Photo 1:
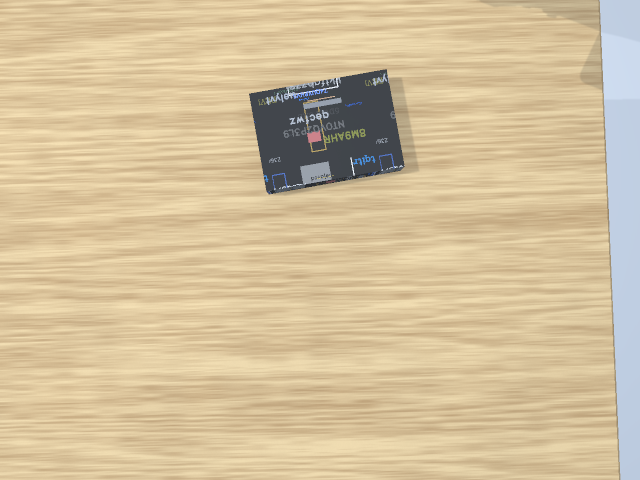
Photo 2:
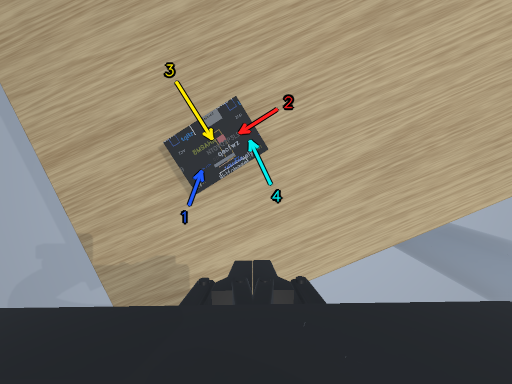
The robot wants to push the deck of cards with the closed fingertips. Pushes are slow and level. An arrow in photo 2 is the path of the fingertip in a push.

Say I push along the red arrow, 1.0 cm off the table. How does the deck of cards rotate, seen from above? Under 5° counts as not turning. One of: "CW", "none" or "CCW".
none
